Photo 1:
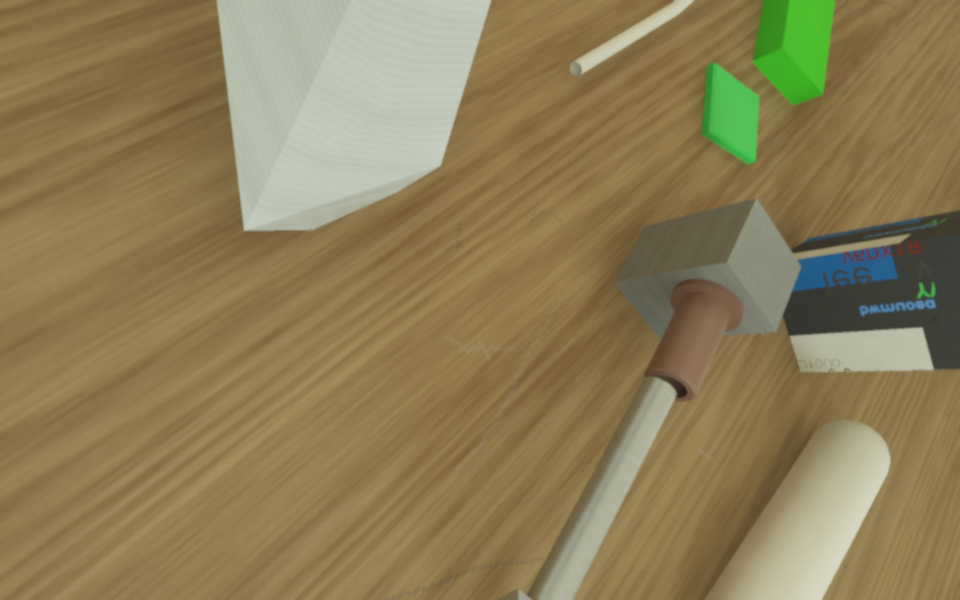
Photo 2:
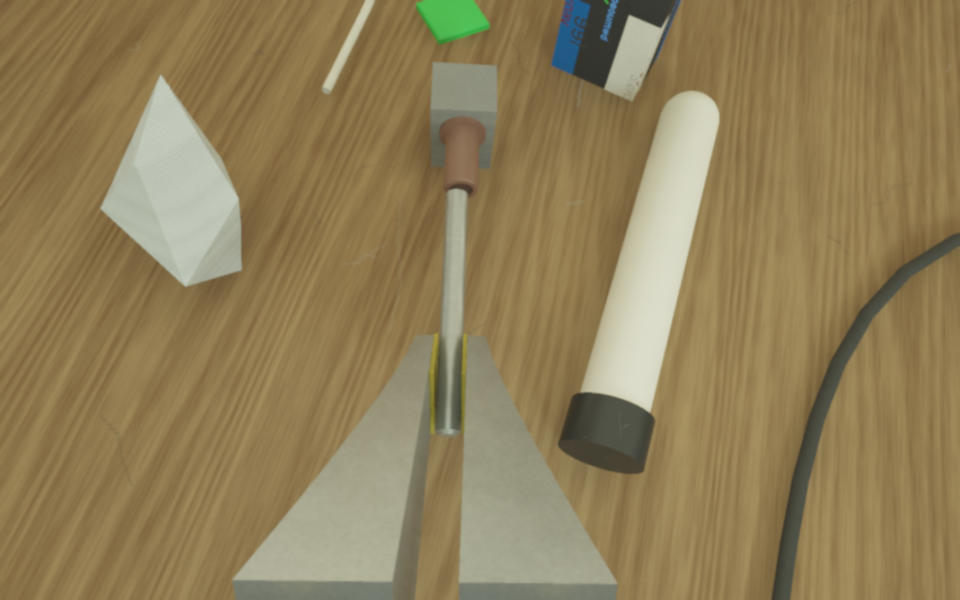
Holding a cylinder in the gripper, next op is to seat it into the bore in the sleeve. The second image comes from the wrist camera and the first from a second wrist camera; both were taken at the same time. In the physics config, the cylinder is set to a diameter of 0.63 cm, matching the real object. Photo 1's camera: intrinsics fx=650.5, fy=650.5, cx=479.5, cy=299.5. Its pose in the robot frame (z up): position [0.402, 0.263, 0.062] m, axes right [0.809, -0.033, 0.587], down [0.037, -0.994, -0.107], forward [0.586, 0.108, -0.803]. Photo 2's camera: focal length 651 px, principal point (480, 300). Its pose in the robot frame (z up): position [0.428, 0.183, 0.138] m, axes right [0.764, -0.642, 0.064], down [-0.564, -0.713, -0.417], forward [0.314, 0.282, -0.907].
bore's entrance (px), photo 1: (669, 386)
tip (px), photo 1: (661, 383)
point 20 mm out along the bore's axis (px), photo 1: (624, 484)
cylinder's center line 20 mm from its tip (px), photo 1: (611, 480)
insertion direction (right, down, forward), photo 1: [0.50, -0.73, 0.46]
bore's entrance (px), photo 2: (461, 190)
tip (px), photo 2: (457, 192)
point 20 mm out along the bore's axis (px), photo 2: (459, 253)
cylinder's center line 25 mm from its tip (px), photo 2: (453, 274)
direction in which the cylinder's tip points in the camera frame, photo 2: [0.02, -0.93, 0.38]
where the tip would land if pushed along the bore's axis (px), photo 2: (457, 191)
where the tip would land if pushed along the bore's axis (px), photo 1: (662, 382)
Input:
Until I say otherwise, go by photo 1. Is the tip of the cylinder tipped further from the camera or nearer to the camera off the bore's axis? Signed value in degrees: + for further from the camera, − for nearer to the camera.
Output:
-1.6
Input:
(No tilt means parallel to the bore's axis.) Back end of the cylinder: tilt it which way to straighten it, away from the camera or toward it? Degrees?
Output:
Toward the camera, 1.6°
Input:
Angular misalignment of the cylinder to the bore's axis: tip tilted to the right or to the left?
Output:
right
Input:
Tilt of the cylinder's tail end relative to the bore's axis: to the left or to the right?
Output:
left
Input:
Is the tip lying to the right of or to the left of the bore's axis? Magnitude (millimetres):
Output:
left, 1.3 mm
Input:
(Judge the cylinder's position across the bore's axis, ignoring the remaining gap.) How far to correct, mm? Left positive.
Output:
-1.3 mm
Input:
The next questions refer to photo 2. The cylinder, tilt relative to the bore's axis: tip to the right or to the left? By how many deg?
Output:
right, 0.5°
